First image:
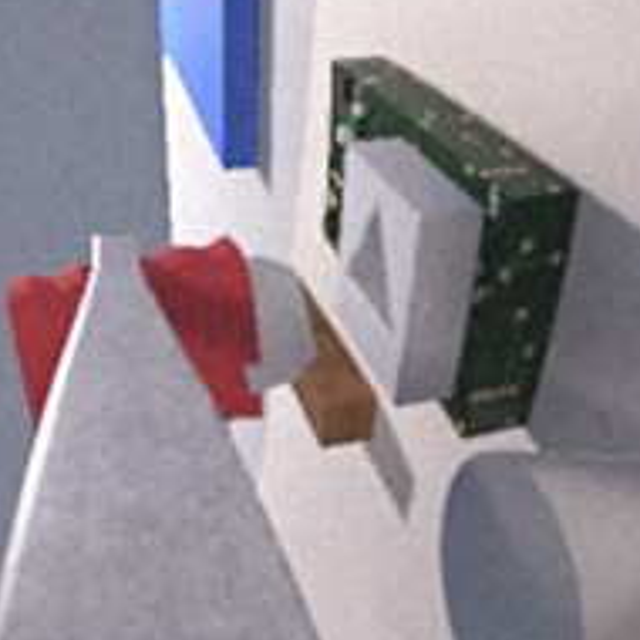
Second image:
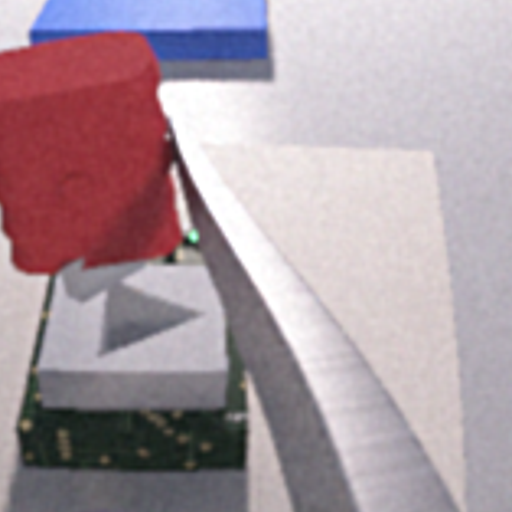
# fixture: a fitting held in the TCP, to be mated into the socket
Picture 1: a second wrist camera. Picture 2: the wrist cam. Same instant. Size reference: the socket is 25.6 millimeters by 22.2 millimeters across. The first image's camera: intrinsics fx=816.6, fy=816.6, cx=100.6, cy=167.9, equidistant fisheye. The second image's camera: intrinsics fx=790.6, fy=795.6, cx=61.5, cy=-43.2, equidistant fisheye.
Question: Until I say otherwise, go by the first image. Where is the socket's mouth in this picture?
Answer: x=371, y=271
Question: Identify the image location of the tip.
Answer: x=299, y=314
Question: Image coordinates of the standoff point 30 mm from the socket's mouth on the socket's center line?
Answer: x=219, y=290
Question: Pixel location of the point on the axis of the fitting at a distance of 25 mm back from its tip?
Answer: x=172, y=344
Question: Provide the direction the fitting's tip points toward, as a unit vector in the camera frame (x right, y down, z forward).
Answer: [0.98, -0.19, 0.10]
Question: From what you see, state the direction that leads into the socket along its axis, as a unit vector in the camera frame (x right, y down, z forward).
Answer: [0.99, -0.09, 0.05]
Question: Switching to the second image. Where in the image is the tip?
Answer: x=103, y=272
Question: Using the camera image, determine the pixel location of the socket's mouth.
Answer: x=135, y=315
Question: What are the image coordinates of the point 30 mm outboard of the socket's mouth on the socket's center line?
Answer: x=129, y=210
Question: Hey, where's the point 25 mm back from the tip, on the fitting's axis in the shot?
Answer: x=83, y=184
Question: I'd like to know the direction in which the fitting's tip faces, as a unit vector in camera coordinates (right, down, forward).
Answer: [0.18, 0.91, 0.38]
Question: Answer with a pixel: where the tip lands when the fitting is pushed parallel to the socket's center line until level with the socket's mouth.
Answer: x=107, y=321
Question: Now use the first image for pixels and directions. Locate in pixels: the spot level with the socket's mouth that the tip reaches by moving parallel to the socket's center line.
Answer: x=371, y=304
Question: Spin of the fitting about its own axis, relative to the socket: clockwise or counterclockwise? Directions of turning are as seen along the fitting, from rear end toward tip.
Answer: Counterclockwise
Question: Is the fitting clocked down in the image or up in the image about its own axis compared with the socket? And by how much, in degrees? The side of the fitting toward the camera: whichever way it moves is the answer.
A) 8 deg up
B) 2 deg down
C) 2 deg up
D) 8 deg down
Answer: A
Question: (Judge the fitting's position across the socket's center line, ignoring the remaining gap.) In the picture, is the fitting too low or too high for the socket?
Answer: It's too low in the picture.
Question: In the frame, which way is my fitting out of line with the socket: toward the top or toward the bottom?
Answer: bottom
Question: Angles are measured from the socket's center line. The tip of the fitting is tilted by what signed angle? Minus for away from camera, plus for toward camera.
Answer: -2°
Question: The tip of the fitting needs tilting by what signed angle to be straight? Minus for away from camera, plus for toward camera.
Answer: +2°
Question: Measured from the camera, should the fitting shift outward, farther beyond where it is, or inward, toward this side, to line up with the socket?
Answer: Inward
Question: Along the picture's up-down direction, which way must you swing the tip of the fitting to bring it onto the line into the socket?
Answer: Downward
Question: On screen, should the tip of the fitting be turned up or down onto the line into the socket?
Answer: down
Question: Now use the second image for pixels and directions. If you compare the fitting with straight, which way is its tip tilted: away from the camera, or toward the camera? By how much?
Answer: Away from the camera, 5 degrees
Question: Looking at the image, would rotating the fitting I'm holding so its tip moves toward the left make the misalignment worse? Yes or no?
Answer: No
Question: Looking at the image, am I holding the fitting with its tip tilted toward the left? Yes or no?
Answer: No
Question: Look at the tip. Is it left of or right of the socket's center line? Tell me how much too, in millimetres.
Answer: 6.4 mm left
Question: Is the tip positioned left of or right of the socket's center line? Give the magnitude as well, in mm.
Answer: 6.4 mm left
